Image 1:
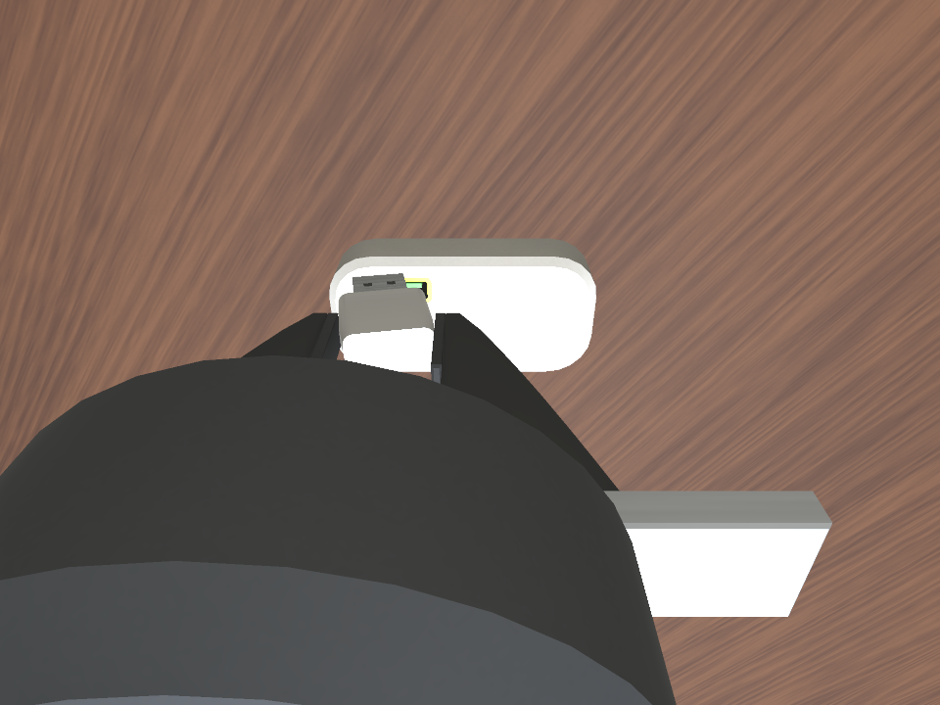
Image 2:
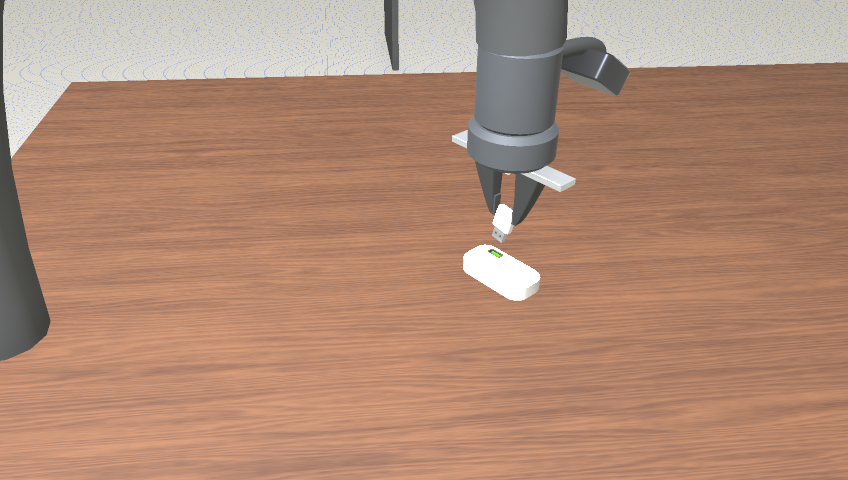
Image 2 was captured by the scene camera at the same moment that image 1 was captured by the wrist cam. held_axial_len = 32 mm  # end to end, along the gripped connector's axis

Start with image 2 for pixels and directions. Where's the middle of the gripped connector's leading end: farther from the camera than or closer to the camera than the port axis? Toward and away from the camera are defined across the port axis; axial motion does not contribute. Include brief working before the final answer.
Image 2: tip at (497, 238), port at (495, 253)
Image 1: tip at (378, 283), port at (402, 290)
Let g be the gap along the axis, d the offset away from image 2's camera, and s the offset to the right in image 2
s ≈ 1.1 mm
In image 2 it looks 12.9 mm out along the axis: 0.83 g + 0.56 d = 12.9
In image 1 it looks -0.4 mm out along the axis: 0.47 g - 0.53 d - 0.7 s = -0.4
Solving: g = 10.0 mm, d = 8.2 mm
So: Farther
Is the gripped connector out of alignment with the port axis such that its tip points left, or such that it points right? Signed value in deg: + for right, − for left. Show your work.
Tip at (497, 238)
30 mm back along its center line: (507, 211)
If it were straight, that would be at (500, 209)
The difference has a component of 6.9 px right
At about 1.17 px/mm, that's 6.9 / 1.17 = 5.9 mm
Its back end leans asin(5.9 / 30) = 11° that way, so its tip points left
So: -11
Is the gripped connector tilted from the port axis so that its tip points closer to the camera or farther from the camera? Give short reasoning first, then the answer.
Tip at (497, 238)
30 mm back along its center line: (507, 211)
If it were straight, that would be at (500, 209)
The difference has a component of 1.2 px closer to the camera
At about 0.59 px/mm, that's 1.2 / 0.59 = 2.0 mm
Its back end leans asin(2.0 / 30) = 4° that way, so its tip points farther from the camera
So: Farther
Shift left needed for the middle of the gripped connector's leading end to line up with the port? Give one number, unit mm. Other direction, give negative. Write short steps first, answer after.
Tip at (497, 238), port at (495, 253)
Gap along the axis ≈ 10.0 mm
Pushed straight in, it lands at (497, 248)
Its miss has a component of 1.3 px right
Scale that way ≈ 1.14 px/mm
Offset = 1.3 / 1.14 = 1.1 mm
So: +1.1
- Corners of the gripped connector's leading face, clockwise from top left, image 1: (352, 276), (403, 272), (404, 290), (353, 294)
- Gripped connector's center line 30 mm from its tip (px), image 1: (388, 341)
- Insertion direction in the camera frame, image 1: [0.00, -0.55, 0.84]
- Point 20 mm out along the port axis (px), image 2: (497, 234)
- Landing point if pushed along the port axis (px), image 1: (383, 265)
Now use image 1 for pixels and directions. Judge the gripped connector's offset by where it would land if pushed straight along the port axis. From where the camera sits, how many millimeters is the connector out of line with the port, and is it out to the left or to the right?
6.1 mm, to the left
